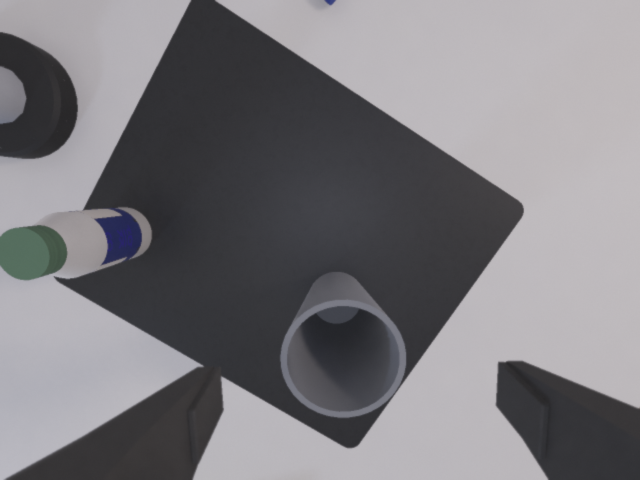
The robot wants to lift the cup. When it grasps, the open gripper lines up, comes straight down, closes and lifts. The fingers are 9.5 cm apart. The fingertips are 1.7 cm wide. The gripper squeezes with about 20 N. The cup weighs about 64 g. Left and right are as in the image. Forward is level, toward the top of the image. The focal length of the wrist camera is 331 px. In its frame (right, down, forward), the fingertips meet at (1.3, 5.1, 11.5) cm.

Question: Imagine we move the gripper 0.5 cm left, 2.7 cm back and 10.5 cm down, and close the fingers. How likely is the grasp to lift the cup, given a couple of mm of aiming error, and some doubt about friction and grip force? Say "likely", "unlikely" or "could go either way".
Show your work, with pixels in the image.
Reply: Open fingertips: (264, 334) and (404, 331)
Their height above the table: 6.4 cm
Way in: clear.
The fingers overlap it by 4.2 cm from their tips.
Width at the pads: 6.4 cm
Once gripped, the pads press on it head-on.
Weight: about 64 g
Center of mass: (338, 321), 0.3 cm horizontally from the middle of where it's gripped
The pads can hold that.
Answer: likely
